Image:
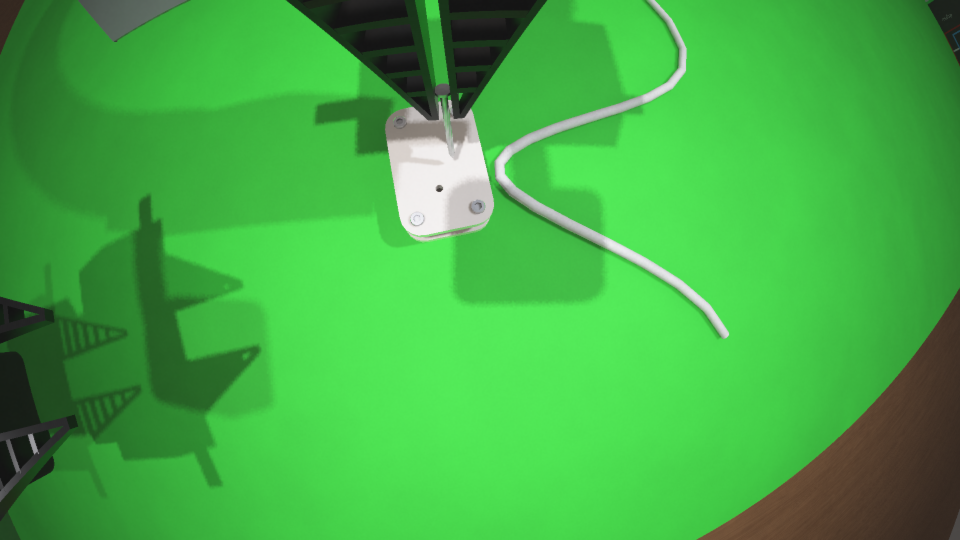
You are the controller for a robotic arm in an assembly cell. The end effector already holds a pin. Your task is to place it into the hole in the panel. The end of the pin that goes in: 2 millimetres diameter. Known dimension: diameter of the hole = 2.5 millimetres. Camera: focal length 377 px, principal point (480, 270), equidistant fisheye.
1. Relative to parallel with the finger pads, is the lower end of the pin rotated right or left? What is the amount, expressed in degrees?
0°

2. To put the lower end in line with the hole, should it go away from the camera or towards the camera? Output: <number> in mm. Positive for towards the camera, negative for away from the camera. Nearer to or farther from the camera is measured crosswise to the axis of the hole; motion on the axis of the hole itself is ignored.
8.7

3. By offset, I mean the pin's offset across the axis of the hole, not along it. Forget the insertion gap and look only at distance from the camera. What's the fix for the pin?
Move it toward the camera.

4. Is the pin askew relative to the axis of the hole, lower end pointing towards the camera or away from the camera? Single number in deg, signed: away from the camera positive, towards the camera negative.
-12

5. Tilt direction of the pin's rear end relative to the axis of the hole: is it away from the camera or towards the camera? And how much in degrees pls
away, 12°

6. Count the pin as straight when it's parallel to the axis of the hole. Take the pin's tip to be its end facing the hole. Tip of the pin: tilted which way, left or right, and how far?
3° to the right

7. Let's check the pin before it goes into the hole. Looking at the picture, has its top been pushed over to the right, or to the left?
Left

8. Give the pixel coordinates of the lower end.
(452, 157)

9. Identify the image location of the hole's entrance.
(439, 188)

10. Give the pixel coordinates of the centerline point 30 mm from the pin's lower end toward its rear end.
(443, 95)

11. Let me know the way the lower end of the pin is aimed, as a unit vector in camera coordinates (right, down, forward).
[0.01, 0.27, 0.96]

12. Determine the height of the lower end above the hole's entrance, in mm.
4.2 mm

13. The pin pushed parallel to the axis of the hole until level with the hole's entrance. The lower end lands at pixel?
(452, 162)
